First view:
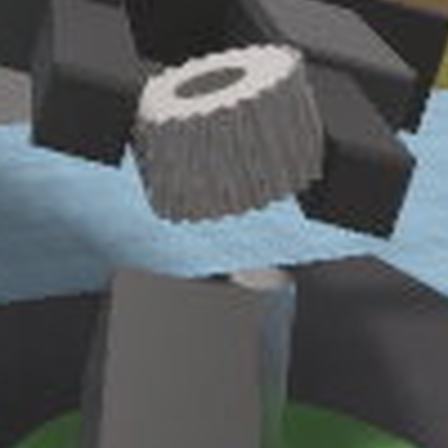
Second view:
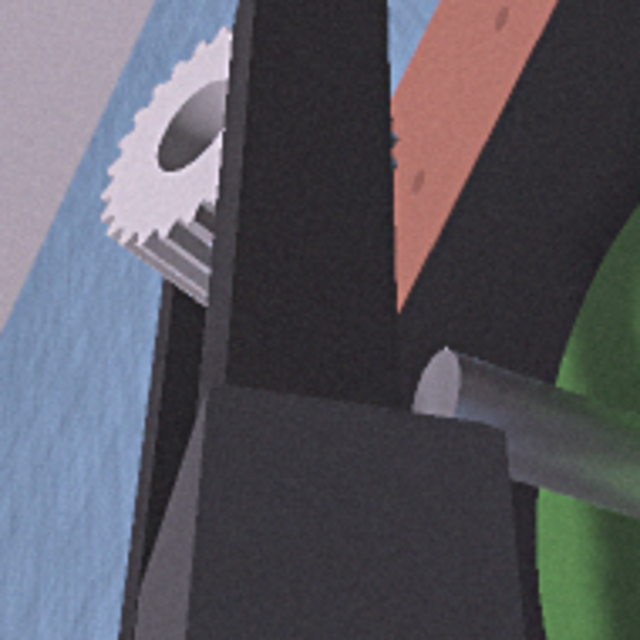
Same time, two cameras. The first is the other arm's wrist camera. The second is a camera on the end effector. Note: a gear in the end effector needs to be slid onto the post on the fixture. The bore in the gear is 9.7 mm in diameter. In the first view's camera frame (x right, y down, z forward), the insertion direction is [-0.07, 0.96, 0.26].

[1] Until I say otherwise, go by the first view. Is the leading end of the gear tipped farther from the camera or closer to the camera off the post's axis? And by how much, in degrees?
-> 5 deg farther
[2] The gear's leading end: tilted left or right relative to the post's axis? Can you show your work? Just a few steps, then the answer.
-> Leading end at [240, 181]
10 mm back along its center line: [218, 110]
If it were straight, that would be at [246, 105]
The difference has a component of 27.4 px left
At about 7.88 px/mm, that's 27.4 / 7.88 = 3.5 mm
Its rear end leans asin(3.5 / 10) = 20° that way, so its leading end points right
Answer: right
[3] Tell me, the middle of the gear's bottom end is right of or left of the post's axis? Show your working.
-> Leading end at [240, 181], post at [263, 278]
Gap along the axis ≈ 17.2 mm
Pushed straight on, it lands at [230, 306]
Its miss has a component of 30.1 px left
Scale that way ≈ 7.42 px/mm
Offset = 30.1 / 7.42 = 4.1 mm
Answer: left
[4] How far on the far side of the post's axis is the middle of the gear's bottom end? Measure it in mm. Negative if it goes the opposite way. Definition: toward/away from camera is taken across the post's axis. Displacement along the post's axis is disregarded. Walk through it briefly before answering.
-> The first view: leading end at [240, 181], post at [263, 278]
The second view: leading end at [300, 208], post at [435, 399]
Let g be the gap along the axis, d the offset away from the first view's camera, and s the offset to the right in the first view
s ≈ -4.1 mm
In the first view it looks 12.2 mm out along the axis: 0.94 g + 0.34 d = 12.2
In the second view it looks -12.3 mm across the axis (down is positive): 0.87 d + 0.49 s = -12.3
Solving: g = 17.3 mm, d = -11.8 mm
Answer: -11.8
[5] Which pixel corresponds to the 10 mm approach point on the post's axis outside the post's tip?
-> [268, 209]
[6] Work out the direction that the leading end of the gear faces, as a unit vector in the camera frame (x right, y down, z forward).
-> [0.28, 0.90, 0.32]
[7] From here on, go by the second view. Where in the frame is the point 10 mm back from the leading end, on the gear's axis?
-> [225, 149]
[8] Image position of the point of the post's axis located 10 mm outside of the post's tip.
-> [338, 367]
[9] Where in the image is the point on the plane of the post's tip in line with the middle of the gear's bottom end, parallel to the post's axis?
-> [461, 265]
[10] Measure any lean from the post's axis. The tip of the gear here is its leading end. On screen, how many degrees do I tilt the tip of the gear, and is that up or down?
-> 15°, up
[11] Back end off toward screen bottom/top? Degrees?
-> Toward screen top, 15°
